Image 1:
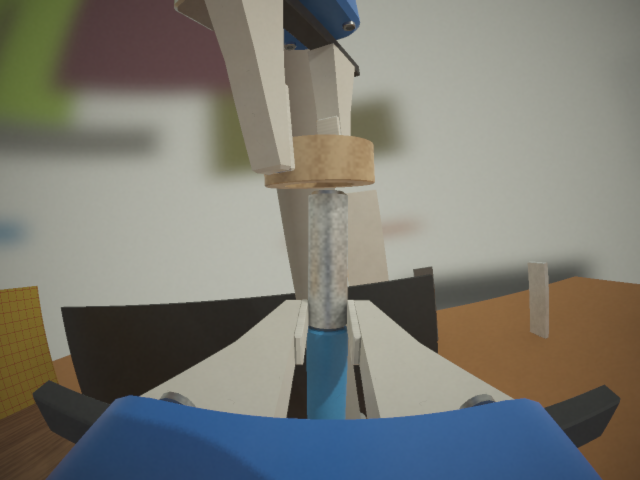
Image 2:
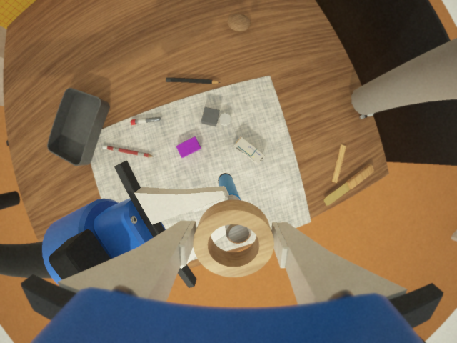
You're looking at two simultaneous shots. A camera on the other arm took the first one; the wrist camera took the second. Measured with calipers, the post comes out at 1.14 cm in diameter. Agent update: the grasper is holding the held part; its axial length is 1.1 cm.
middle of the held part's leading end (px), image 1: [319, 185]
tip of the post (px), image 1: [328, 192]
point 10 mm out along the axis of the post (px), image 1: [328, 158]
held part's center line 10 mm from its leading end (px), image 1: [318, 150]
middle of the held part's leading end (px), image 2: [233, 233]
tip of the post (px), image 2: [239, 234]
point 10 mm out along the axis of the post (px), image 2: [242, 245]
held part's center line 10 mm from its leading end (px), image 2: [233, 245]
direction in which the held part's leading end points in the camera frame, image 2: [0.03, -0.20, 0.98]
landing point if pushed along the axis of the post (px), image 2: [233, 231]
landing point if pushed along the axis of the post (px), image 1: [319, 191]
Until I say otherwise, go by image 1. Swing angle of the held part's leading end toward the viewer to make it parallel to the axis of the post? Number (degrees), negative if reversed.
6
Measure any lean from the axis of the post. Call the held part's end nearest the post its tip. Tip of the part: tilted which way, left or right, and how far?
2° to the right
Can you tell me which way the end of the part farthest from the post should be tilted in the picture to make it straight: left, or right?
Right
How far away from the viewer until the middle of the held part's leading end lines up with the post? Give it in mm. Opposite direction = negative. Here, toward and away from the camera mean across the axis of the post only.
1.7
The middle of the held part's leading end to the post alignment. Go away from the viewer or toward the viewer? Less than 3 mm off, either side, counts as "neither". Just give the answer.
neither
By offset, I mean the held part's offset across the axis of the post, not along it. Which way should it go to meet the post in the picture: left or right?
Right
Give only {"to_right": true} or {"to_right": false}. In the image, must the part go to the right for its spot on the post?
{"to_right": true}
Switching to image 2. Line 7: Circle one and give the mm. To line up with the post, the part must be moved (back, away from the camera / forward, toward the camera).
Back, away from the camera, 2.0 mm
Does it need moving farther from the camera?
Yes.
